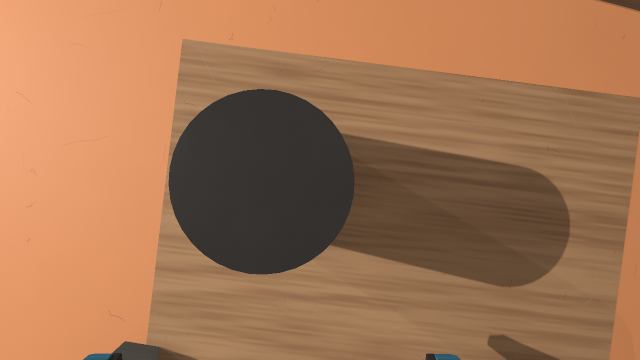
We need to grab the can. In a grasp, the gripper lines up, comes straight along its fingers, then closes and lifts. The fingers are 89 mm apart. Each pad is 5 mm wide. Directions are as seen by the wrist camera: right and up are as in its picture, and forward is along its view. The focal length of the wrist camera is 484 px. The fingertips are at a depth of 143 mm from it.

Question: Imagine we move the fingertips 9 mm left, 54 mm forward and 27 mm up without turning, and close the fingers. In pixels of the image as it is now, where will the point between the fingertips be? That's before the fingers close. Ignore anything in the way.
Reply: [265, 245]

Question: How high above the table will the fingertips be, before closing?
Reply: 98 mm

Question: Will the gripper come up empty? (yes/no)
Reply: yes

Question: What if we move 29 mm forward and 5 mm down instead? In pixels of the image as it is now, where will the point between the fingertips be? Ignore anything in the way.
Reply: [282, 344]

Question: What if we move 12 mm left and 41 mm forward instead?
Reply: [253, 319]
